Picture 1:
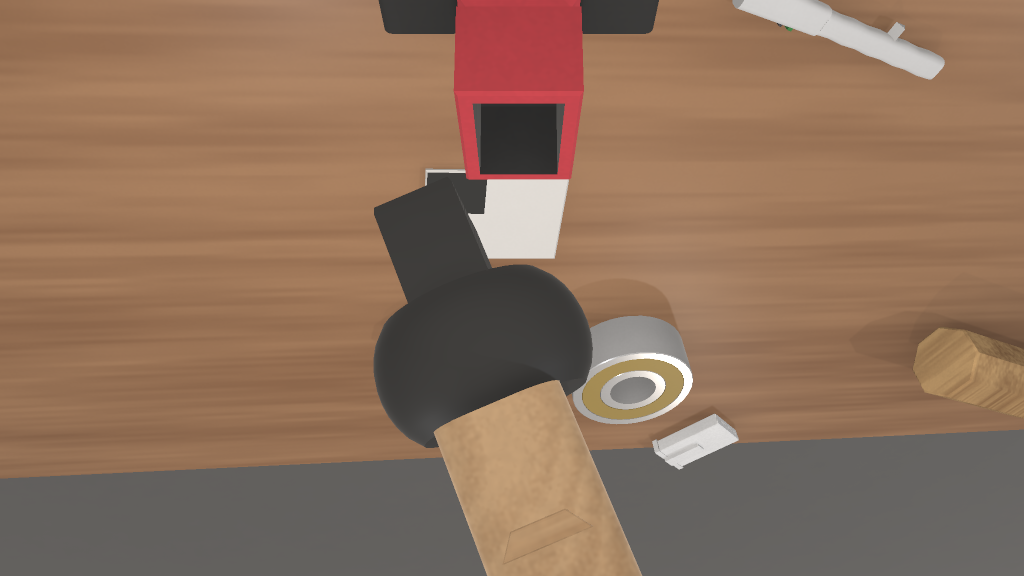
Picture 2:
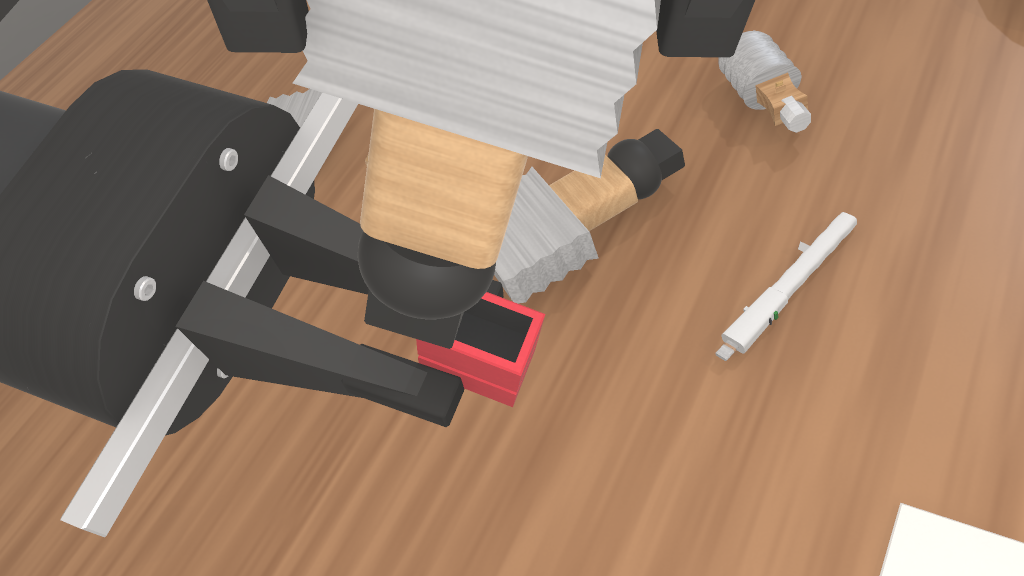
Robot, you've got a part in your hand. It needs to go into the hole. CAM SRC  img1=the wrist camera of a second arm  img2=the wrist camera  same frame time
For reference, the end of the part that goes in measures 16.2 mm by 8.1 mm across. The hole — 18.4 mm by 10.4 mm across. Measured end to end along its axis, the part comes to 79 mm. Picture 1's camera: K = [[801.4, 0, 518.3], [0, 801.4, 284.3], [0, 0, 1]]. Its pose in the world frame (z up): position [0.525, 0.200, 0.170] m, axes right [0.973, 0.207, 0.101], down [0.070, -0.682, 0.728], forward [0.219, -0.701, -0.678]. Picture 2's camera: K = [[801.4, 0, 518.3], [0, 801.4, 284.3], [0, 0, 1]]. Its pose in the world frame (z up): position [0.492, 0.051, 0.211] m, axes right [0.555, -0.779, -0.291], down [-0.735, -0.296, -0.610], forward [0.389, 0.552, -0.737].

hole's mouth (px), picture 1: (518, 142)
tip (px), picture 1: (427, 217)
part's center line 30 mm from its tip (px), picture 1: (536, 487)
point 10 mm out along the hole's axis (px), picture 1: (518, 217)
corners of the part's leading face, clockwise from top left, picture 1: (374, 207), (447, 176), (472, 225), (410, 251)
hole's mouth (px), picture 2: (481, 324)
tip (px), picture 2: (413, 321)
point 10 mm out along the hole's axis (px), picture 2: (483, 304)
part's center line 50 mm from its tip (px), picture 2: (464, 81)
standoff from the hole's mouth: 14.0 mm
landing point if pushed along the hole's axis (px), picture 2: (416, 348)
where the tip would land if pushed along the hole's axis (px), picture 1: (431, 100)

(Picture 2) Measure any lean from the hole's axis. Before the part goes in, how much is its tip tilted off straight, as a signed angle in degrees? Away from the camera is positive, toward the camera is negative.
-20°

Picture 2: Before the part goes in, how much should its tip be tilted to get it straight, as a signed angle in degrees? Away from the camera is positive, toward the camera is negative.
+20°

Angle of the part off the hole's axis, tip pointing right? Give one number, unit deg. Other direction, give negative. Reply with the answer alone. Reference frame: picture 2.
-10

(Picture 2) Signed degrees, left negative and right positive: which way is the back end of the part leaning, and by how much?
+10°

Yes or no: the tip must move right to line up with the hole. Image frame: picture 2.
yes

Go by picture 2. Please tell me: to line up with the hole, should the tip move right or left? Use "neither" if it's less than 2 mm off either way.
right

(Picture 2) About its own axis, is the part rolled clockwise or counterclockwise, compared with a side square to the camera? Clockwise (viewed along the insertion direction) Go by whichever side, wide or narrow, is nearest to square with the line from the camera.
clockwise

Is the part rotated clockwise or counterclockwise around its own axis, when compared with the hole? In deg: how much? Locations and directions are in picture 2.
counterclockwise, 7°

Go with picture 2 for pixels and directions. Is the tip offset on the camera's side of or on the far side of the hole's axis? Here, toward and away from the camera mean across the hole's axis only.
camera's side

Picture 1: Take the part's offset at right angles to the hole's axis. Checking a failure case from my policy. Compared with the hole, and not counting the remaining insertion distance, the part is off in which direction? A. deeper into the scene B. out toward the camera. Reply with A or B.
B

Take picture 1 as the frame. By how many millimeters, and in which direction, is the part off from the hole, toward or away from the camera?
9.3 mm toward the camera
